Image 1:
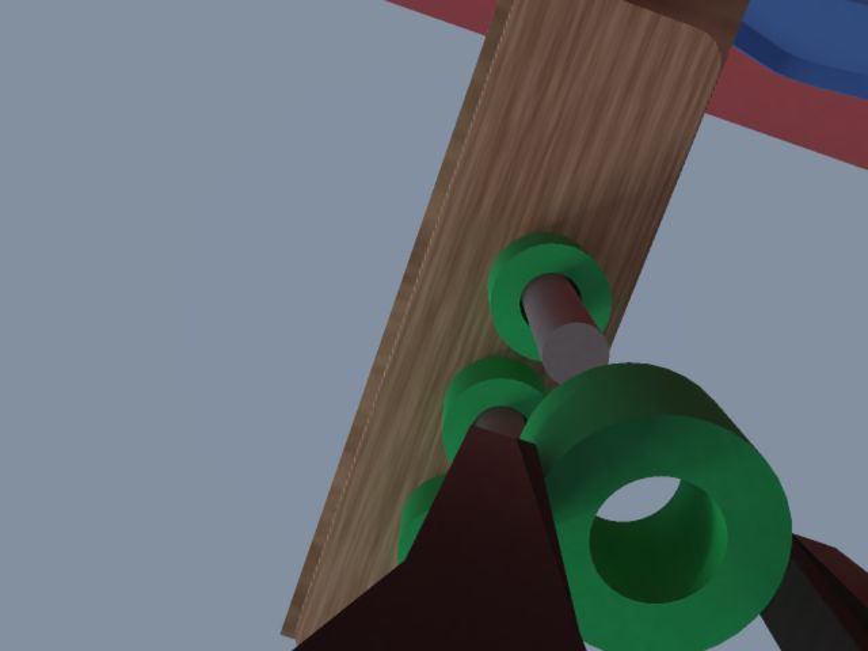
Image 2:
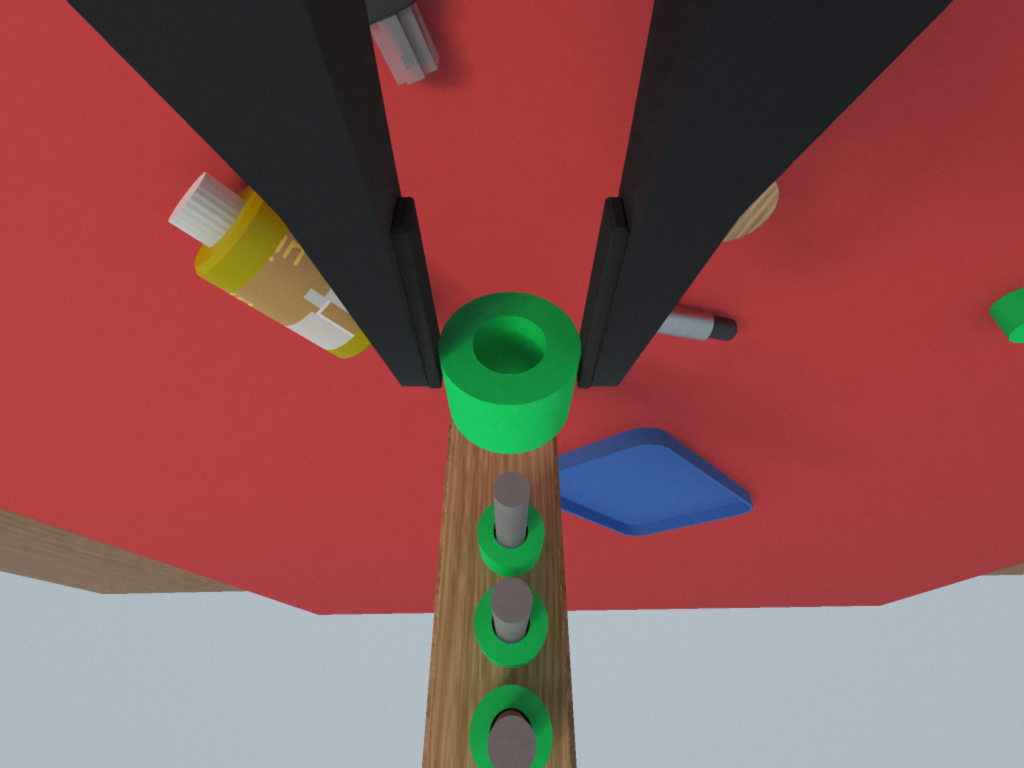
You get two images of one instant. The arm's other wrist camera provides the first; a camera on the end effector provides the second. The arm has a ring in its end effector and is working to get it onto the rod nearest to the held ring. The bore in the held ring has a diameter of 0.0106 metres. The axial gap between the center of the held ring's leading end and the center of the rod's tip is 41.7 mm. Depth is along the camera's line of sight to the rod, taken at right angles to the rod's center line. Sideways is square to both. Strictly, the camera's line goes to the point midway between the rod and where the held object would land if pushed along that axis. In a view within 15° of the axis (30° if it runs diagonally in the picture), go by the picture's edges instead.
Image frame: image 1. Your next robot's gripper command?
It's lined up and straight, so slide it straight on.
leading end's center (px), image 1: [624, 468]
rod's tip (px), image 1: [575, 355]
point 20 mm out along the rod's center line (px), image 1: [597, 399]
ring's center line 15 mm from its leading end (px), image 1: [657, 539]
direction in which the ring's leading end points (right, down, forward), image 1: [0.02, -0.22, 0.97]
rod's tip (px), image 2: [511, 488]
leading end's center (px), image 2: [509, 399]
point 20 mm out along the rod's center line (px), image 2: [511, 453]
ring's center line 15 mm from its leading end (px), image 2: [509, 345]
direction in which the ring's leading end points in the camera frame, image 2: [0.00, 0.55, 0.83]
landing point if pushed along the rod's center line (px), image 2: [509, 489]
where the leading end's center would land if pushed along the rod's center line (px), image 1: [571, 354]
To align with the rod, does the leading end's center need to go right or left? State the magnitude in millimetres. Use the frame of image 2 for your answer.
right, 0.5 mm
